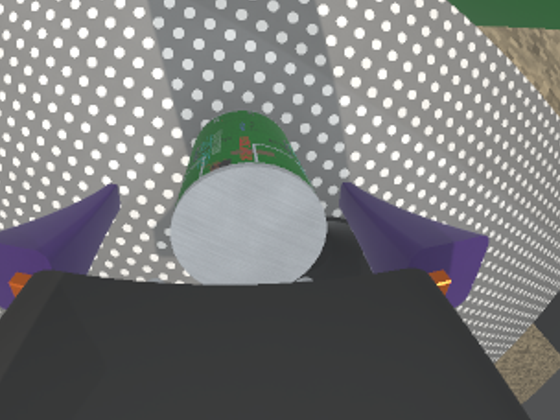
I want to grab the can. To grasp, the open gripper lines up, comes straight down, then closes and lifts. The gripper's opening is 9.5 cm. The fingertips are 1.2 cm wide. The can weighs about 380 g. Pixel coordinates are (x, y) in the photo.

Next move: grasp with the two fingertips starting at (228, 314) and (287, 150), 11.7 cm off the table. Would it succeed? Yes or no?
No
